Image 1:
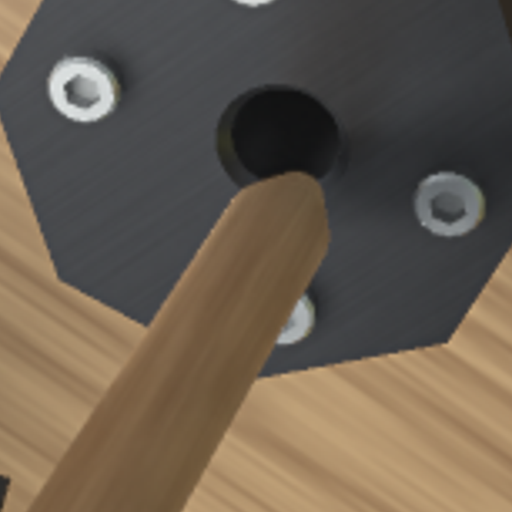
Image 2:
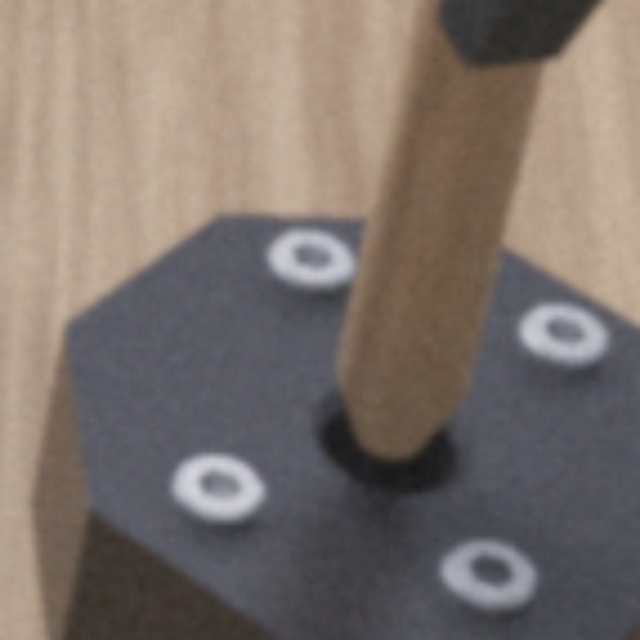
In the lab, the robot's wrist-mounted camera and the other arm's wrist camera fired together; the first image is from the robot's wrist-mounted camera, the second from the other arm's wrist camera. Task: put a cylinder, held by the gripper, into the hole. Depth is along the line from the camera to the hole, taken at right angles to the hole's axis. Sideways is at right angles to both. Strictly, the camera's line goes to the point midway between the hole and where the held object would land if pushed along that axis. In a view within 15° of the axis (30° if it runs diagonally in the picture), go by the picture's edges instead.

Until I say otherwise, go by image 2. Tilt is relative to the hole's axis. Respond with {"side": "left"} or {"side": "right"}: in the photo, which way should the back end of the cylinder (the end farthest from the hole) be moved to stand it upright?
{"side": "right"}
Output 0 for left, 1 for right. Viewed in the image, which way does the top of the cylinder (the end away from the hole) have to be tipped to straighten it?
1
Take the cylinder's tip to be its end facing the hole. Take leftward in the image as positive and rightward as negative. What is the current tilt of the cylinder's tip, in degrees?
-2°
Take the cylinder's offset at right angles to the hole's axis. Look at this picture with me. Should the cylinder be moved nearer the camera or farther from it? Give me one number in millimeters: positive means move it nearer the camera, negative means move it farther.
-3.3 mm
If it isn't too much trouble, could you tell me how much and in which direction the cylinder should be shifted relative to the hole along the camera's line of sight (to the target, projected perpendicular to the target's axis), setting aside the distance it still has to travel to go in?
3.3 mm away from the camera
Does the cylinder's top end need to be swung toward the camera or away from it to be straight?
The top end needs to be swung toward the camera.
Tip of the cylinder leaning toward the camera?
Yes
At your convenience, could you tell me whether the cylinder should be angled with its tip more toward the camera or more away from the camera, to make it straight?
Away
